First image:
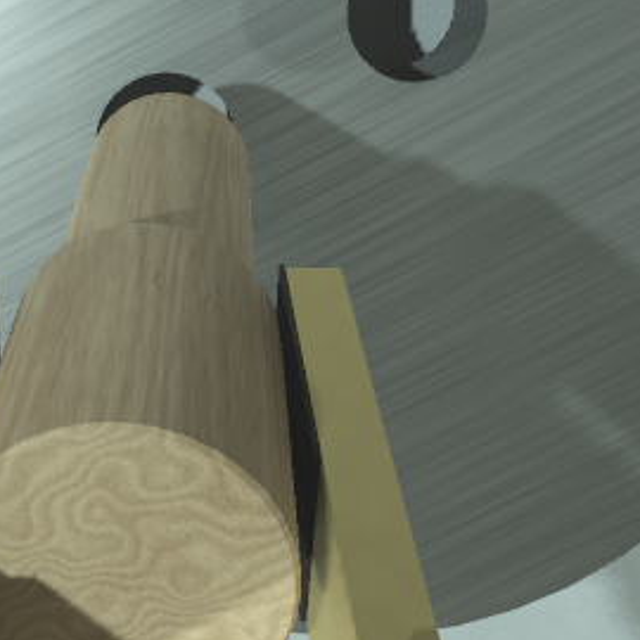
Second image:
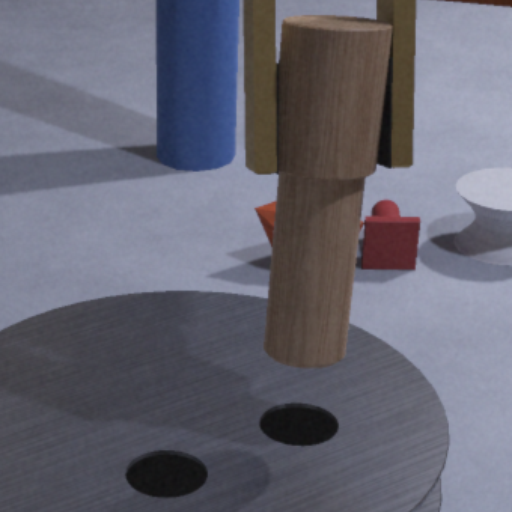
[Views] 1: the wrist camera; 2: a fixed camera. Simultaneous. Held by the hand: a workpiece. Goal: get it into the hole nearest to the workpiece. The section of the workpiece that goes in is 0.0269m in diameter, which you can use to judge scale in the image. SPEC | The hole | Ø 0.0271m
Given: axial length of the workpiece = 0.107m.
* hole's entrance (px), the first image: (166, 142)
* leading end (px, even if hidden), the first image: (170, 164)
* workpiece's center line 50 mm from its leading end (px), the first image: (153, 297)
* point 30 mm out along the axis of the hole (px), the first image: (170, 173)
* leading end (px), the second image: (303, 355)
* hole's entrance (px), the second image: (298, 424)
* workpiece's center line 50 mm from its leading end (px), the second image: (318, 208)
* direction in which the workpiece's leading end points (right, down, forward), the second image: [-0.03, 0.91, 0.41]
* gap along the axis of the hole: 27.7 mm
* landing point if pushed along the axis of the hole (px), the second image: (299, 425)
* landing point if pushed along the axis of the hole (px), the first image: (165, 136)
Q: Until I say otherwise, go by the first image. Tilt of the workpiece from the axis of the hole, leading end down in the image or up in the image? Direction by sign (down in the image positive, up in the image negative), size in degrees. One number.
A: -9
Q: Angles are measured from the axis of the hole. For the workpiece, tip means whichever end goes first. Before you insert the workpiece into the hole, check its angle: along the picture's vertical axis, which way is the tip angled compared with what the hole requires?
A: Up
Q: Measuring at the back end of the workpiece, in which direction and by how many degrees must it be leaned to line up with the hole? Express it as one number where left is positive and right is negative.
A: -4°
